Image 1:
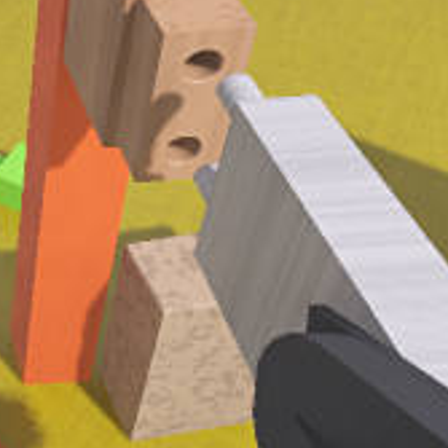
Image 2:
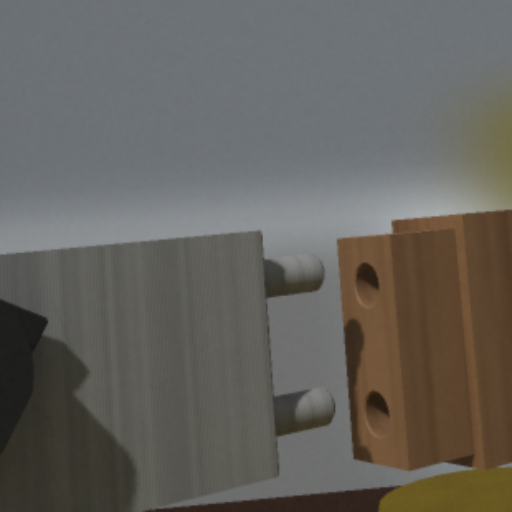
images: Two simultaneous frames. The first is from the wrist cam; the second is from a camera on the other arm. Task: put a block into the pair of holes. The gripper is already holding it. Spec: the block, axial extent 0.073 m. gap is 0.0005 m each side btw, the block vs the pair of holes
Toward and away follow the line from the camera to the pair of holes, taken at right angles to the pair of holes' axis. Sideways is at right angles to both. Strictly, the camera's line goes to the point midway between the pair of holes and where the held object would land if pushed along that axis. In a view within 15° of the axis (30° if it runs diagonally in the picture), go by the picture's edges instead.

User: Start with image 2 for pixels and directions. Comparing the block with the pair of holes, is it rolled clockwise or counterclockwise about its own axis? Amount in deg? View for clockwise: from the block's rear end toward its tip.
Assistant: 0 degrees

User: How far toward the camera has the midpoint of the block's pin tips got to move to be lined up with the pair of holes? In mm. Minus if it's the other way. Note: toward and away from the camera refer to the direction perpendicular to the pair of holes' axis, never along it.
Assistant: -1.0

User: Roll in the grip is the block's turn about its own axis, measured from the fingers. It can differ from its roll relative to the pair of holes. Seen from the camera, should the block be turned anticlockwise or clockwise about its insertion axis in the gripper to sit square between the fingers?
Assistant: Clockwise

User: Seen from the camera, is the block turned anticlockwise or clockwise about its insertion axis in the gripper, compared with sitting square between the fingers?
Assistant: Anticlockwise

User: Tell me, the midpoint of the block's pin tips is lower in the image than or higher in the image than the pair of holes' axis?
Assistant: higher

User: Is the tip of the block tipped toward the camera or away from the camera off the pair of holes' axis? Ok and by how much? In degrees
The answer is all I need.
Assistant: 0 degrees

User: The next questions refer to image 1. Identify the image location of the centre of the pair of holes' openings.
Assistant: (192, 110)

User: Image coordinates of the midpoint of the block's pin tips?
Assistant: (219, 130)

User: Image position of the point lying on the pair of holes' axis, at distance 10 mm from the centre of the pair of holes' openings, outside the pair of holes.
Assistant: (216, 151)

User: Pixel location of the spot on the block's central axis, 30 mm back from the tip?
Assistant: (313, 287)

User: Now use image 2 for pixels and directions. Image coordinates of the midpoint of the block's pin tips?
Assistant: (322, 338)

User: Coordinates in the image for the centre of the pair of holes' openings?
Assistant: (371, 349)

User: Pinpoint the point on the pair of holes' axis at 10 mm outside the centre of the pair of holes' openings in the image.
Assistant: (310, 360)

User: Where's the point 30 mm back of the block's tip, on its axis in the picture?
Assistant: (107, 374)

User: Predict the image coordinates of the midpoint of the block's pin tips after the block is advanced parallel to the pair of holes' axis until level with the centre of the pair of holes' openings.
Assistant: (372, 330)

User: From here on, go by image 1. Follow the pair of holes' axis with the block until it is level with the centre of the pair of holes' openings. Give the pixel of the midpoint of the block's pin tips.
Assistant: (199, 97)
